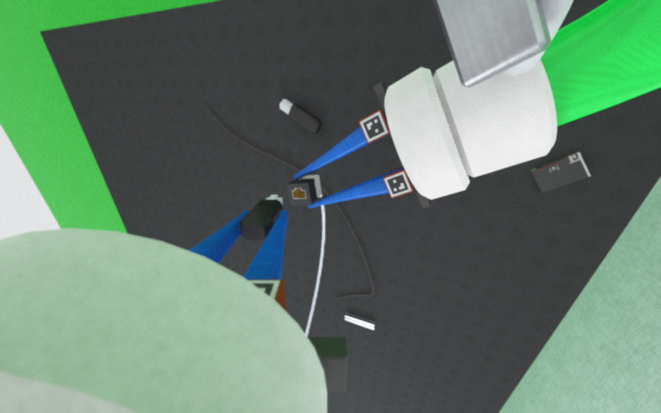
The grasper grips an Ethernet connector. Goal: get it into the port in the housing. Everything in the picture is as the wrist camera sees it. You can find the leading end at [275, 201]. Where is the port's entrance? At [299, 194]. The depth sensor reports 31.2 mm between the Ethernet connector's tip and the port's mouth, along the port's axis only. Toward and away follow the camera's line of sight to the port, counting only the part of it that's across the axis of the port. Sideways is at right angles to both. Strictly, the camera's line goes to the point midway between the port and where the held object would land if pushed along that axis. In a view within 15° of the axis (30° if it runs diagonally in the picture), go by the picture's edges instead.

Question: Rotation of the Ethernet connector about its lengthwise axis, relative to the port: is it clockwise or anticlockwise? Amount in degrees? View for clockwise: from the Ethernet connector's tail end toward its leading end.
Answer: 7° clockwise
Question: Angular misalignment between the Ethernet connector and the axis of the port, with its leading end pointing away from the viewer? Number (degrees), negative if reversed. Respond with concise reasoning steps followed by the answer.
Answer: Leading end at [275, 201]
50 mm back along its center line: [255, 229]
If it were straight, that would be at [233, 231]
The difference has a component of 15.8 px toward the viewer
At about 1.28 px/mm, that's 15.8 / 1.28 = 12.3 mm
Its tail end leans asin(12.3 / 50) = 14° that way, so its leading end points away from the viewer
=> 14
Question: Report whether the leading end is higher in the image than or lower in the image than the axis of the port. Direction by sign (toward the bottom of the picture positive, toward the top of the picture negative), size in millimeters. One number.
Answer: -7.2
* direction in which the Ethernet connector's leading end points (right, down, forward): [-0.01, -0.34, 0.94]
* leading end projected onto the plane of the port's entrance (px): [292, 189]
